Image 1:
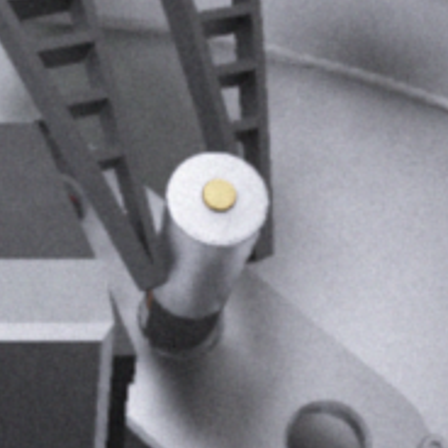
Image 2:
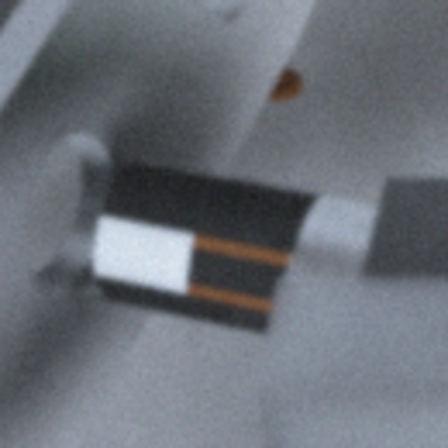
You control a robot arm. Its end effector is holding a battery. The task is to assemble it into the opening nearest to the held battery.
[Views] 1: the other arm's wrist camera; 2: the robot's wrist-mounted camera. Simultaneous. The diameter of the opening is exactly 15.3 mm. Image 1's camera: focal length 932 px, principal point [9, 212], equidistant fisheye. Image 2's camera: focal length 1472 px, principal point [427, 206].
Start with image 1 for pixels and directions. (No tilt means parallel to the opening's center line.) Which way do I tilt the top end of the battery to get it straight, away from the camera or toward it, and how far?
Away from the camera, 8 degrees
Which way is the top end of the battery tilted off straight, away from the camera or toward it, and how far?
Toward the camera, 8 degrees
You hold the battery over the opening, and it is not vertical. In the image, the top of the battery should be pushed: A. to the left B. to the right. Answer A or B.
A
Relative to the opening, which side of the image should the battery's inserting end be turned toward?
Right
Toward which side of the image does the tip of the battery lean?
Left
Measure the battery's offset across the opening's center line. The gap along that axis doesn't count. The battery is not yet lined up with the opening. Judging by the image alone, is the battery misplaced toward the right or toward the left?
Toward the left
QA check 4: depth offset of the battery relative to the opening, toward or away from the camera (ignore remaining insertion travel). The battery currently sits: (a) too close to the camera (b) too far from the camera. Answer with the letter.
a
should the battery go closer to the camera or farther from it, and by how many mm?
farther from the camera, 1.7 mm
